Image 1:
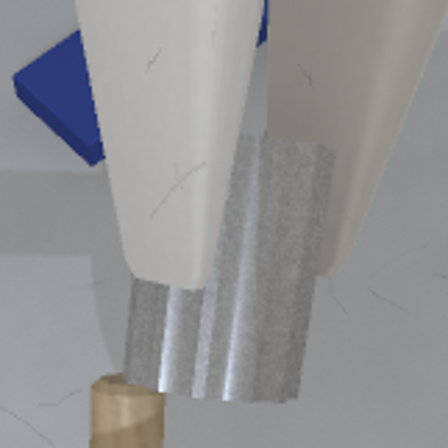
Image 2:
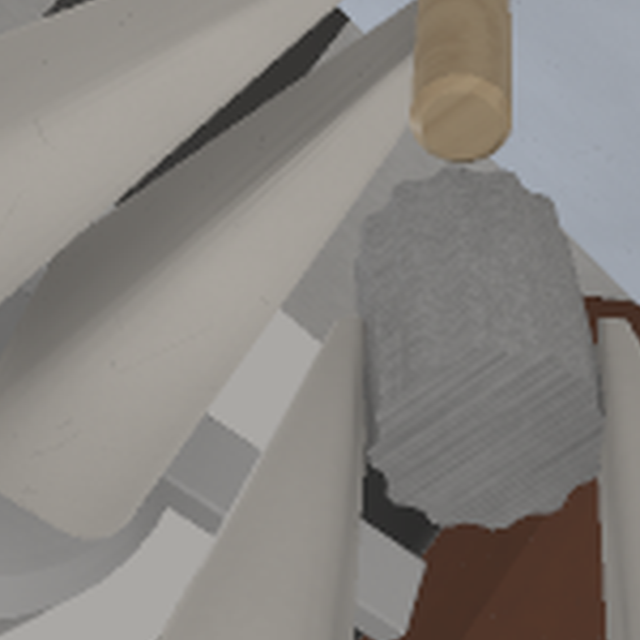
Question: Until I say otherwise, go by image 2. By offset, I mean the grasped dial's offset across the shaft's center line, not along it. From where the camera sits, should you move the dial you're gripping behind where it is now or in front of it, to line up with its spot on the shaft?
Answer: In front

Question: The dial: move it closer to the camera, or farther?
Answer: Closer

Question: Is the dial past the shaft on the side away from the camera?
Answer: Yes

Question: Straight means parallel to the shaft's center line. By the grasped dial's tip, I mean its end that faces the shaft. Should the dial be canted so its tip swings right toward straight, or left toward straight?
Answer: Right
